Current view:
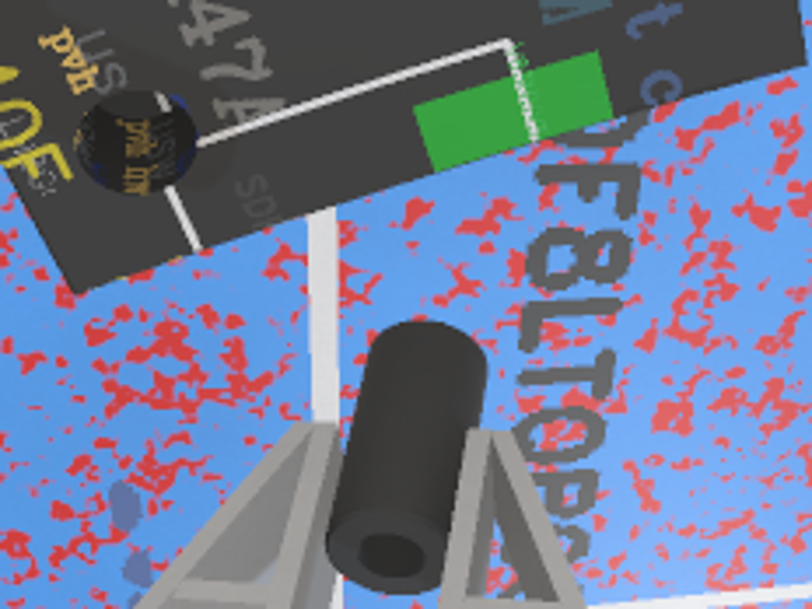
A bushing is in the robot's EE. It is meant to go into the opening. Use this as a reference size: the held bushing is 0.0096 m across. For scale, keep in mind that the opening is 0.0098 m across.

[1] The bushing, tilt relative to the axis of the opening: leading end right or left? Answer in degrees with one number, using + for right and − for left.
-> +16

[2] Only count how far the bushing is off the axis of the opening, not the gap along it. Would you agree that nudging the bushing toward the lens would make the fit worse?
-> No

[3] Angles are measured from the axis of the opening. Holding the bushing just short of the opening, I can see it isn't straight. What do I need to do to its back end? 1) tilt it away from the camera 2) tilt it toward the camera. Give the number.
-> 2

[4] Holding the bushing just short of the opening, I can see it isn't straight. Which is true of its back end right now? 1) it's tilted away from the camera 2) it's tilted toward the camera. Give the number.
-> 1
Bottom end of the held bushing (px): (427, 364)
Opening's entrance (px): (136, 143)
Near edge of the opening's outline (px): (127, 91)
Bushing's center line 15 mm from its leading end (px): (399, 508)
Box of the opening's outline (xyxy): [75, 90, 197, 194]
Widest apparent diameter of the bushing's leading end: 122 px
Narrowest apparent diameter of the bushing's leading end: 86 px
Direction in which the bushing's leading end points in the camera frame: [0.09, -0.78, 0.62]
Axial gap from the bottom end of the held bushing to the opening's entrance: 15 mm
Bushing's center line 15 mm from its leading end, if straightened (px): (457, 497)
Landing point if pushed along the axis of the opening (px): (403, 256)
